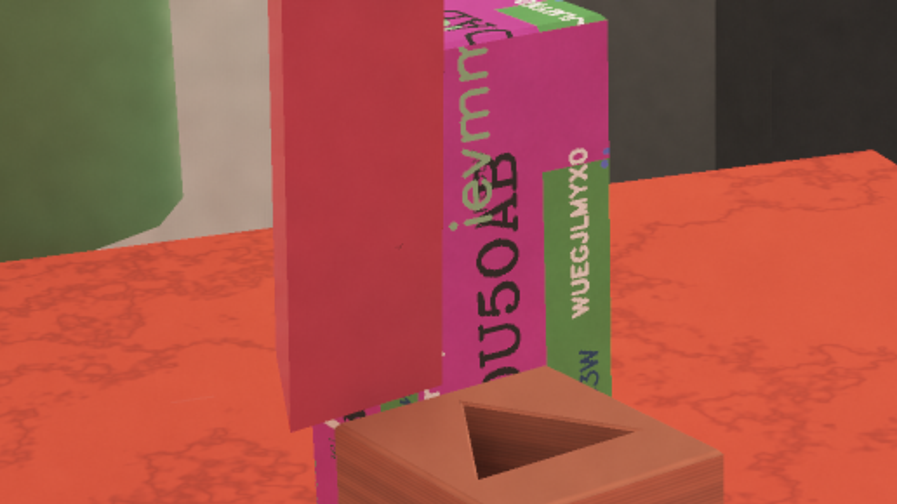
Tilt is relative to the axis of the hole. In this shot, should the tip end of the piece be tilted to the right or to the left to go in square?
It should be tilted to the right.
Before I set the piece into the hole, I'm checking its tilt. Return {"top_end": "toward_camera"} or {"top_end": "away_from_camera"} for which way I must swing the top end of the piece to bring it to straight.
{"top_end": "away_from_camera"}
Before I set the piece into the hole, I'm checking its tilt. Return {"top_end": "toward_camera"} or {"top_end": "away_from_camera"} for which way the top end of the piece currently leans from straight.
{"top_end": "toward_camera"}
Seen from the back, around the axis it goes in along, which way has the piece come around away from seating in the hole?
Counterclockwise
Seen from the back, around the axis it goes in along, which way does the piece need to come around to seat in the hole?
Clockwise
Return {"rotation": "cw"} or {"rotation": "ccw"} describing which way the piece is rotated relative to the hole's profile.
{"rotation": "ccw"}
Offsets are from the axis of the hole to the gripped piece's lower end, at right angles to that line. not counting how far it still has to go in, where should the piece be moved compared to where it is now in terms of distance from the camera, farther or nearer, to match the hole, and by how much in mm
nearer, 9.1 mm
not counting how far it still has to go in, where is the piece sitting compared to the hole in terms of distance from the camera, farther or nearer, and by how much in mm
farther, 9.1 mm
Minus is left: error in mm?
-14.4 mm
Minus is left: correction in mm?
14.4 mm
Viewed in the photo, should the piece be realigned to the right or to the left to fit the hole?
Right
